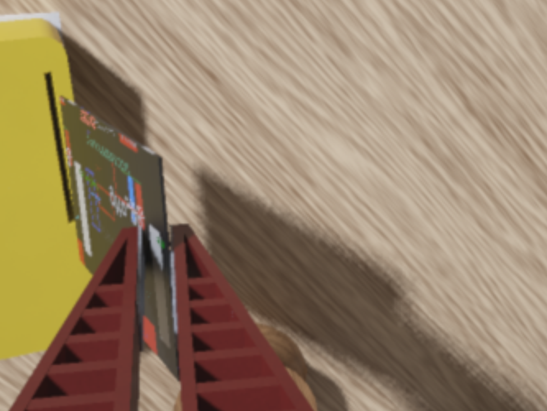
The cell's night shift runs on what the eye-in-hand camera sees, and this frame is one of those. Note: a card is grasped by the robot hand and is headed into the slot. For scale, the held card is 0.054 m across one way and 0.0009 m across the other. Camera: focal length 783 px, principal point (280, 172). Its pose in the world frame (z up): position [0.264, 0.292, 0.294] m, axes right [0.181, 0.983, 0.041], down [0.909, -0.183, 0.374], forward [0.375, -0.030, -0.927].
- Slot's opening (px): (60, 151)
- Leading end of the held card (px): (71, 180)
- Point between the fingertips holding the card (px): (157, 246)
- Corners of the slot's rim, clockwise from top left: (44, 73), (51, 72), (75, 222), (69, 223)
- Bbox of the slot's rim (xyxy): [44, 72, 75, 223]
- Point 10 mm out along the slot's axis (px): (62, 160)
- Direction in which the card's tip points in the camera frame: [-0.48, -0.23, 0.84]
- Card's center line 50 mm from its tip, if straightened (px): (87, 248)
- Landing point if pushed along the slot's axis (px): (64, 151)
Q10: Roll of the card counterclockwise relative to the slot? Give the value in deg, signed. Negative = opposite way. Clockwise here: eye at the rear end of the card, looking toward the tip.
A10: -2
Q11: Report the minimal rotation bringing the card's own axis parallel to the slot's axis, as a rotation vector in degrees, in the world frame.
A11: [11, 3, -1]
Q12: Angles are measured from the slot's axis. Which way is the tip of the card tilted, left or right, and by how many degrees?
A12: Left, 11 degrees
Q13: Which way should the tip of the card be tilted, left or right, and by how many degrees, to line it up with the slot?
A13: Right, 11 degrees
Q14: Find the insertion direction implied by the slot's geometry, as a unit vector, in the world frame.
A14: [-0.04, -0.28, -0.96]
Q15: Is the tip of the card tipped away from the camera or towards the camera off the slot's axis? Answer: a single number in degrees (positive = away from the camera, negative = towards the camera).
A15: 4
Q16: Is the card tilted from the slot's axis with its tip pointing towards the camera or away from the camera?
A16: Away
